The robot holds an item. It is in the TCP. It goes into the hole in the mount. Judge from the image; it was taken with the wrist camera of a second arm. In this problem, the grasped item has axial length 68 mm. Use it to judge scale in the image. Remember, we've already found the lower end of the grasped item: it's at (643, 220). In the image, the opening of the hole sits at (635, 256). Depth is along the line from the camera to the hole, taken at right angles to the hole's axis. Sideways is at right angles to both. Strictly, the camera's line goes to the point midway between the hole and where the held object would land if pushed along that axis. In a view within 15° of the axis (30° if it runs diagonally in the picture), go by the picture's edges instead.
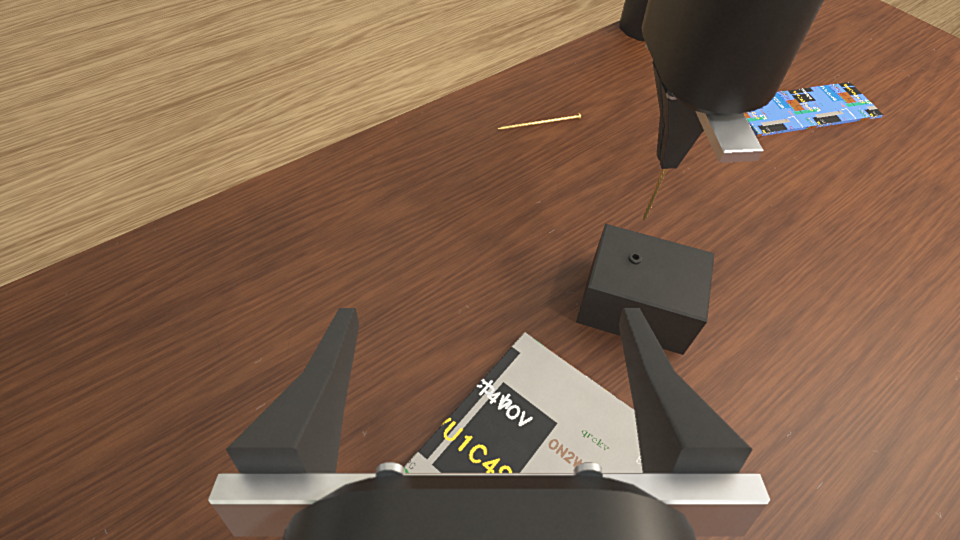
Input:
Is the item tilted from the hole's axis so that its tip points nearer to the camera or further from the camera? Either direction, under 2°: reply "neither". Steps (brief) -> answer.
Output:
Tip at (643, 220)
30 mm back along its center line: (659, 182)
If it were straight, that would be at (659, 182)
The difference has a component of 0.0 px further from the camera
At about 1.33 px/mm, that's 0.0 / 1.33 = 0.0 mm
Its upper end leans asin(0.0 / 30) = 0° that way
Answer: neither
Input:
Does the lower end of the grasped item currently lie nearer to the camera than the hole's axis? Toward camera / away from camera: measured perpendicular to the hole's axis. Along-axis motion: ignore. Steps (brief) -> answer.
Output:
Tip at (643, 220), hole at (635, 256)
Gap along the axis ≈ 10.5 mm
Pushed straight in, it lands at (638, 232)
Its miss has a component of 23.5 px further from the camera
Scale that way ≈ 1.32 px/mm
Offset = 23.5 / 1.32 = 17.8 mm
Answer: No
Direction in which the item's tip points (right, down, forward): [-0.05, 0.58, 0.81]
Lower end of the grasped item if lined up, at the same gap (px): (640, 245)
